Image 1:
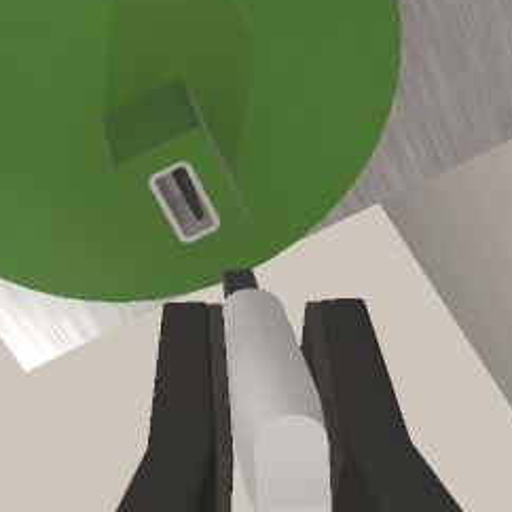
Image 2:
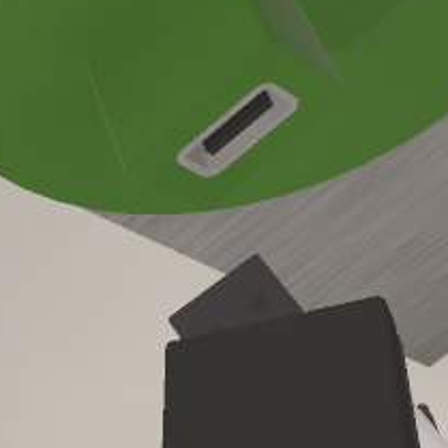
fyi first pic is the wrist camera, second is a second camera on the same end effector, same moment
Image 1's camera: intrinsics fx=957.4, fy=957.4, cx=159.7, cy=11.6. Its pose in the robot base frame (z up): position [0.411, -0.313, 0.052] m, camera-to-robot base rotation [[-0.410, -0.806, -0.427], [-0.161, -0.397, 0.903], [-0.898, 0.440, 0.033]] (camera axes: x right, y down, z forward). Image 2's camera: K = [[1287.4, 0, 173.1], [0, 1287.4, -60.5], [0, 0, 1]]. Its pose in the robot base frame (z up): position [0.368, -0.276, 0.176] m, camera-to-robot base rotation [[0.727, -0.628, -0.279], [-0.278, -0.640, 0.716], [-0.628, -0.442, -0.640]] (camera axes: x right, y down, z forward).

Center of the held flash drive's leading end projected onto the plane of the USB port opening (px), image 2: [176, 191]
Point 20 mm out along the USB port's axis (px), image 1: [209, 280]
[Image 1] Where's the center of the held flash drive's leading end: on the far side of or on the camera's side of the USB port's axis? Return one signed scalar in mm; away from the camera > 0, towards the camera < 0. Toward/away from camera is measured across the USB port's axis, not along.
10.6
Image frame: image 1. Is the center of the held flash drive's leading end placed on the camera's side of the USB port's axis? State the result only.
No
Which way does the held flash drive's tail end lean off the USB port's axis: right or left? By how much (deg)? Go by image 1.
1° left
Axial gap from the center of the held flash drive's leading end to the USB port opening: 14.8 mm
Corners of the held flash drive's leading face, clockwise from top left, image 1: [222, 270], [252, 267], [256, 341], [226, 344]
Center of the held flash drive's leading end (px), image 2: [217, 294]
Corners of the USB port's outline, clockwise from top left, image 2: [183, 156], [265, 87], [292, 104], [211, 171]
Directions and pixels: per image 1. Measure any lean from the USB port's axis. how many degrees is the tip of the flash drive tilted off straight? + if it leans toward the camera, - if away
-14°
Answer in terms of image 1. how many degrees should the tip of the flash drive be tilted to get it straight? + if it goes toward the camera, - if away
+14°
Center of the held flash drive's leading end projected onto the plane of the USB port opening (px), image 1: [219, 247]
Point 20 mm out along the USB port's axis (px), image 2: [302, 271]
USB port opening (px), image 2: [237, 130]
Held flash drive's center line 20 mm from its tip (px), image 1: [261, 376]
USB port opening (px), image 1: [185, 202]
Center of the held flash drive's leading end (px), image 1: [239, 305]
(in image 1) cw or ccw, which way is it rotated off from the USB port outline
cw
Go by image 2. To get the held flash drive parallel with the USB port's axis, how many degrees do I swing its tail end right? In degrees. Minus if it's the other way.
-13
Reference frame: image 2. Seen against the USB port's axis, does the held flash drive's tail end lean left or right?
Right
